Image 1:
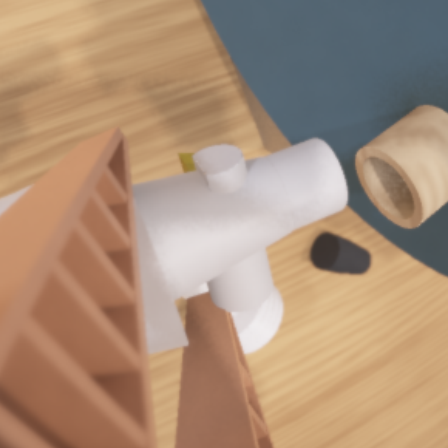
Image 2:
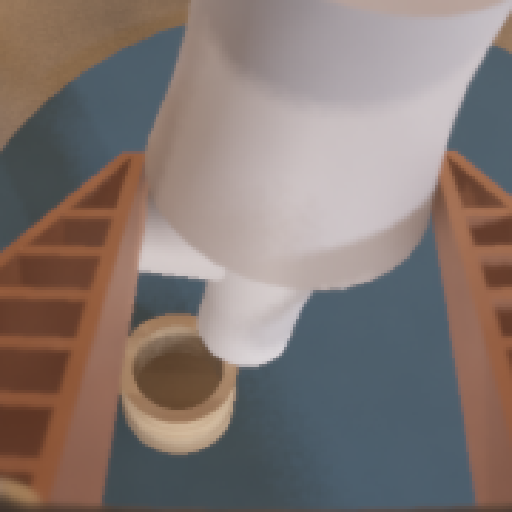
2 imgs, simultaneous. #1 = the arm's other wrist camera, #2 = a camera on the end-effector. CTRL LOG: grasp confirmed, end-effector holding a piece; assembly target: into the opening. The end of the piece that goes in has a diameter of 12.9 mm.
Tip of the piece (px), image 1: (329, 173)
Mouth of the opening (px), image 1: (388, 188)
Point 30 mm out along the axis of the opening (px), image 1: (258, 286)
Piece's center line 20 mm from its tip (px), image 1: (220, 216)
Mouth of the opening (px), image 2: (177, 367)
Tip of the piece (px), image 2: (242, 329)
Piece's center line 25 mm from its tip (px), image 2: (278, 213)
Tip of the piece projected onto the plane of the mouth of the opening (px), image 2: (240, 354)
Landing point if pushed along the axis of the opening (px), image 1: (369, 143)
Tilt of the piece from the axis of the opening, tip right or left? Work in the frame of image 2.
Left
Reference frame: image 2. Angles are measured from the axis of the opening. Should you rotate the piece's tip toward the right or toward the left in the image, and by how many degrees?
Toward the right, 7°
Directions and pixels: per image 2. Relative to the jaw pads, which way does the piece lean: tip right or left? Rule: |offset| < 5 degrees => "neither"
Left
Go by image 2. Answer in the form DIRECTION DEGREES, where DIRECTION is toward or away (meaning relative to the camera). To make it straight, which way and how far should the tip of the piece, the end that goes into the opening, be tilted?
away 12
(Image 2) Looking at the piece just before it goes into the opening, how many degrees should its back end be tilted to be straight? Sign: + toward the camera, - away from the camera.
+12°
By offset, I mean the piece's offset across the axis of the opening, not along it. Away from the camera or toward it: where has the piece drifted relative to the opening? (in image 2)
Away from it
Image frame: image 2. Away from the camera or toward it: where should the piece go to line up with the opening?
Toward it
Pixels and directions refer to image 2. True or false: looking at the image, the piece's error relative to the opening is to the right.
True
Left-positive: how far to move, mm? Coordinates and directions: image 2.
9 mm
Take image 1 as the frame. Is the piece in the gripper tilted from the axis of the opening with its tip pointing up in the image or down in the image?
Down
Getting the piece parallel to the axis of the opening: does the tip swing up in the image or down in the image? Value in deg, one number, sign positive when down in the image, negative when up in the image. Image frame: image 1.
-14
